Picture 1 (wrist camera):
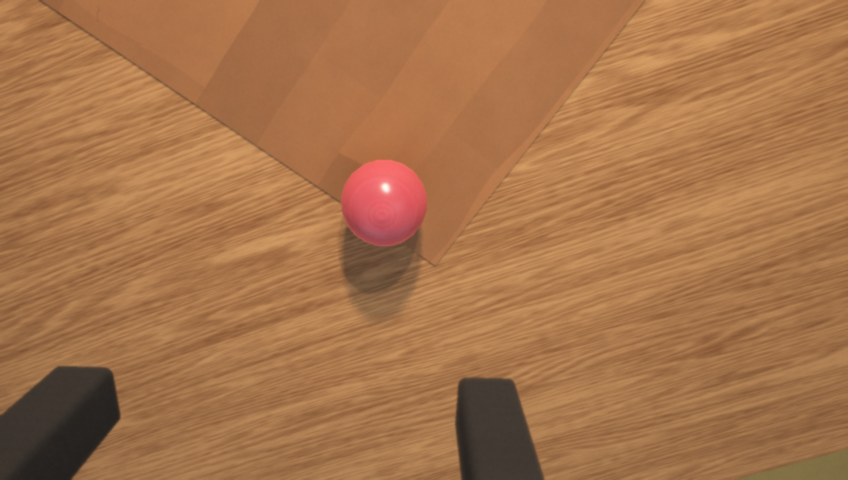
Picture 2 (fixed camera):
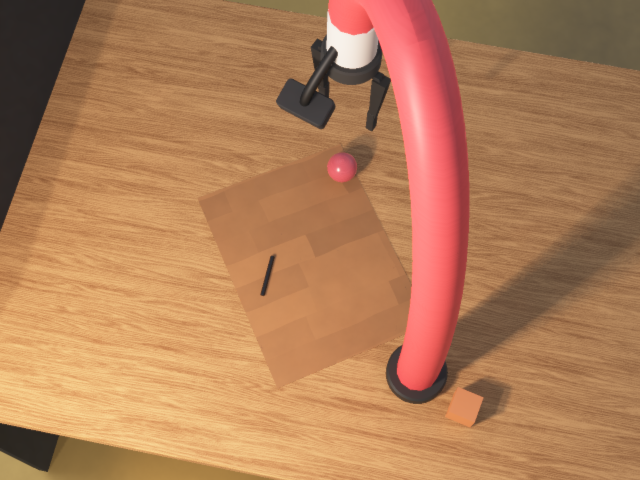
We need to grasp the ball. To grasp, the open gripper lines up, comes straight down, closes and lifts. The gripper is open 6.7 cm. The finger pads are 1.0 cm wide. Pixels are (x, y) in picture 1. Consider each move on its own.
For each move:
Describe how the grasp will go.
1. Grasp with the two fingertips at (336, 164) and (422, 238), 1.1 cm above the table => It's held firmly, and lifts cleanly.
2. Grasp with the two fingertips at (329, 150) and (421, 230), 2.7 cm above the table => It's held firmly, and lifts cleanly.
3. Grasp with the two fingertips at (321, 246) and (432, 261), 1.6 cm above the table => The fingers miss it, and close on air.
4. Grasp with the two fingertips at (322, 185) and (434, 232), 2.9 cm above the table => It's held firmly, and lifts cleanly.
